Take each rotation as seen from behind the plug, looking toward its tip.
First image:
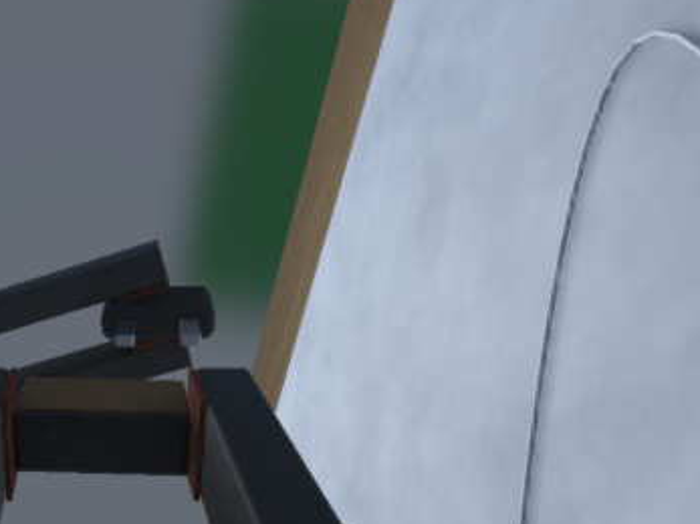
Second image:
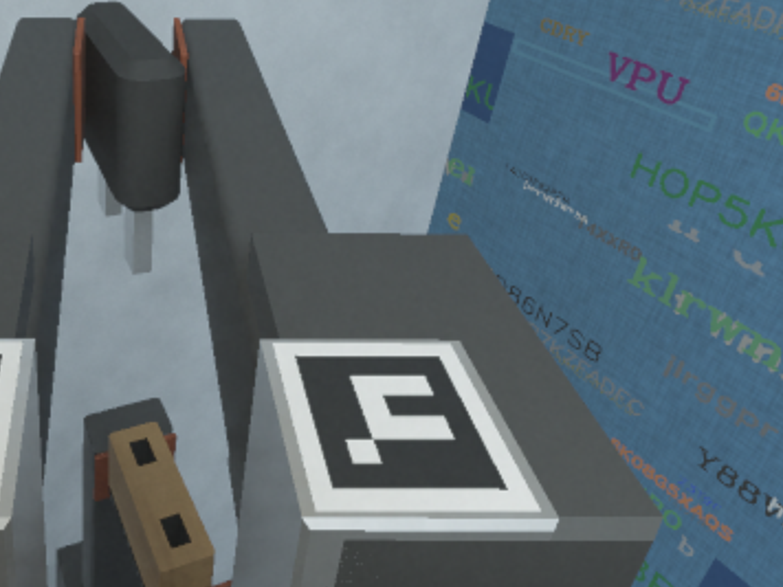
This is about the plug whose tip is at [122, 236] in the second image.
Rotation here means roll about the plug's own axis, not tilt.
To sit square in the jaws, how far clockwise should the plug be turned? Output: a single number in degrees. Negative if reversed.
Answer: 16

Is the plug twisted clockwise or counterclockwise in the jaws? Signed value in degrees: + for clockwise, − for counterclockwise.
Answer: -16
